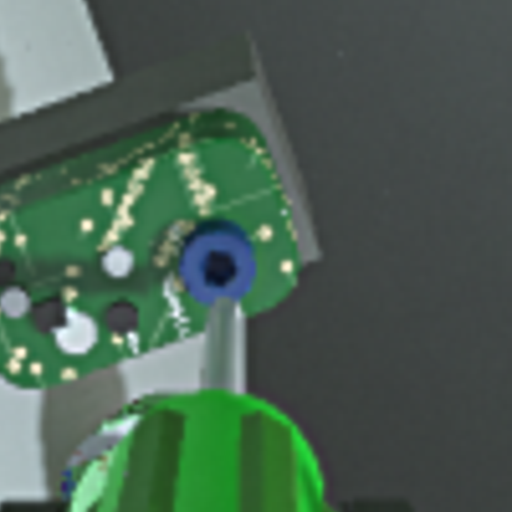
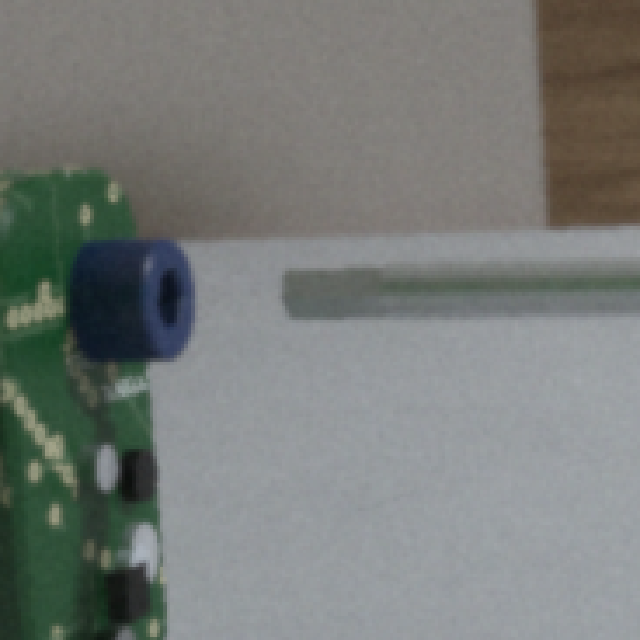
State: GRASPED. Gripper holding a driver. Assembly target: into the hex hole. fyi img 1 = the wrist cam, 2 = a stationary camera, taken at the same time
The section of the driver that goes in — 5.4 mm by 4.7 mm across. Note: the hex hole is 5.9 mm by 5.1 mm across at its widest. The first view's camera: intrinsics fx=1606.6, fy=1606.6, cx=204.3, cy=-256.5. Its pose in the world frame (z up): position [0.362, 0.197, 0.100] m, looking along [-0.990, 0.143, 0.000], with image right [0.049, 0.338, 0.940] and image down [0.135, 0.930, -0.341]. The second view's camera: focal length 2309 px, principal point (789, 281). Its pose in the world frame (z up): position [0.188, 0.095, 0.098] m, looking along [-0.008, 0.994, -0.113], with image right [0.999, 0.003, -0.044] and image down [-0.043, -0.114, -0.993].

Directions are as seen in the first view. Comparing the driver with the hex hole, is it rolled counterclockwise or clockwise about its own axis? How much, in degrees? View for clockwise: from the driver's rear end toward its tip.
Hard to tell from this view: somewhere between 5.0 deg clockwise and 26.0 deg counterclockwise. I'd look again from closer, or from another side.

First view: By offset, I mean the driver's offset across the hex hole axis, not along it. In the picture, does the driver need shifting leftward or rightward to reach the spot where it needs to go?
It needs shifting leftward.

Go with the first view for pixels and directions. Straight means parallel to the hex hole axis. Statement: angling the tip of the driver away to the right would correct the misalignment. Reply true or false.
false

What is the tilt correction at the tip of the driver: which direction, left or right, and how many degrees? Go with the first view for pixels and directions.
Left, 1.6°

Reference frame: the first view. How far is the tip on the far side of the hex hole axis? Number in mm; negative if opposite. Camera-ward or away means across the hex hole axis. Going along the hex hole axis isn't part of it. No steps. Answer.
3.0

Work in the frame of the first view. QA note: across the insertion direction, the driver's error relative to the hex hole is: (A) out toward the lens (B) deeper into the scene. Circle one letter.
B
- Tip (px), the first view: (225, 313)
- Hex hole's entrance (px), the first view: (217, 269)
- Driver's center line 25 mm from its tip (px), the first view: (222, 363)
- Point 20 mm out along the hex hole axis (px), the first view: (218, 316)
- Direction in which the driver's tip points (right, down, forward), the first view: [0.03, 0.09, 1.00]
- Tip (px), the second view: (292, 292)
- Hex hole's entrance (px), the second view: (172, 299)
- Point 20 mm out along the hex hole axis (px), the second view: (378, 294)
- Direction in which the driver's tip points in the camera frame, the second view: [-0.97, 0.02, 0.24]
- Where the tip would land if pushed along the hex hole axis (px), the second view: (185, 295)
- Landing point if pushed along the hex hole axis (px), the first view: (224, 289)
